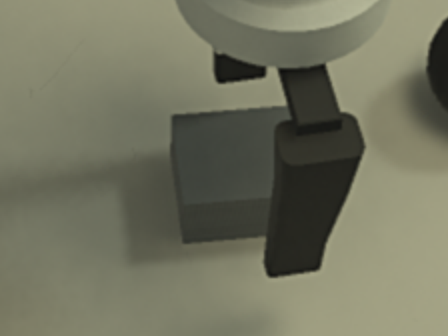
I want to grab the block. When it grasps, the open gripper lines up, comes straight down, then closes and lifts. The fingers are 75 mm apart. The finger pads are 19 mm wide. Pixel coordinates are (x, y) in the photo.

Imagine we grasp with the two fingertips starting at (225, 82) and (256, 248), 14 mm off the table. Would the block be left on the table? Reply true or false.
false
